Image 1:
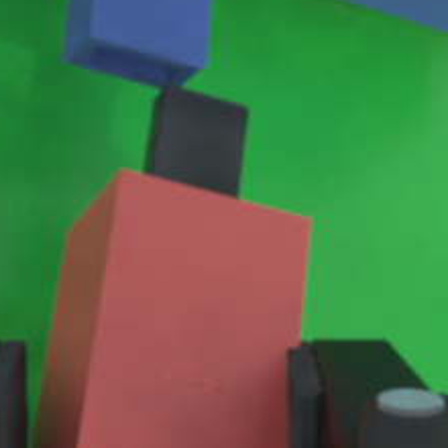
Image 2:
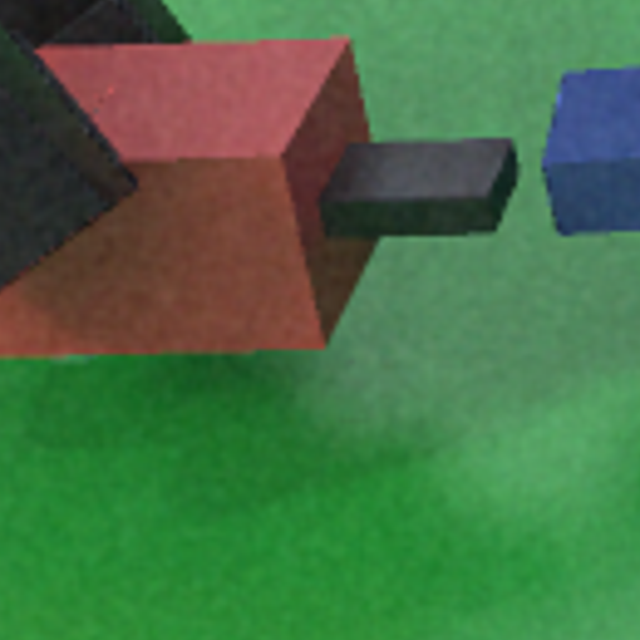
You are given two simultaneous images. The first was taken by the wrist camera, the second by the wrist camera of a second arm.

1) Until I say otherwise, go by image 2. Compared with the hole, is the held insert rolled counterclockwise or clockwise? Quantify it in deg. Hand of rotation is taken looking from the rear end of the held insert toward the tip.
Counterclockwise, 6.2°
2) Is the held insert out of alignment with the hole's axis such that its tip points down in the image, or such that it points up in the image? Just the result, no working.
Down
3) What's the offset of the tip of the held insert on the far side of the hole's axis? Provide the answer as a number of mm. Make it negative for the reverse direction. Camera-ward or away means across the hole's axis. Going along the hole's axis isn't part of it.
-6.5
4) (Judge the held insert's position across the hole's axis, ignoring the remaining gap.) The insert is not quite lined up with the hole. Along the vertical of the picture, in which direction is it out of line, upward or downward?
Downward
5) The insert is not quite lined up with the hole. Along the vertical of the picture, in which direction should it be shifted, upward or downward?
Upward
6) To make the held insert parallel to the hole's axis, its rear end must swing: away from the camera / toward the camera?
Toward
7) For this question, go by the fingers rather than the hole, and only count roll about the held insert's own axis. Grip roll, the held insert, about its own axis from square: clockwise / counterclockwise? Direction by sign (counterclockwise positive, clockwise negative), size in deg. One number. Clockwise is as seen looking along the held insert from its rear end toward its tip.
-20.9
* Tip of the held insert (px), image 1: [201, 101]
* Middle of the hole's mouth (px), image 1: [133, 66]
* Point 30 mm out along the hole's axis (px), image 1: [107, 364]
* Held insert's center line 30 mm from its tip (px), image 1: [161, 400]
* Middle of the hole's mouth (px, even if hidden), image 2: [557, 153]
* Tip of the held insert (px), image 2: [504, 185]
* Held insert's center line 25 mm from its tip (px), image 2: [188, 194]
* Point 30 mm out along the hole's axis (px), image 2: [183, 179]
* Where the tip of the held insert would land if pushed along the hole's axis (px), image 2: [542, 182]
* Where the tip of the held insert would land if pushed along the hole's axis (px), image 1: [203, 75]
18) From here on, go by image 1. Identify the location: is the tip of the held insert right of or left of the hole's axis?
Right
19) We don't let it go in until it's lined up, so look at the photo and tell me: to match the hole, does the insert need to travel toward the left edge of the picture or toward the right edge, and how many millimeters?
Toward the left edge, 6.8 mm
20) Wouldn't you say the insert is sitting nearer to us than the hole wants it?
No
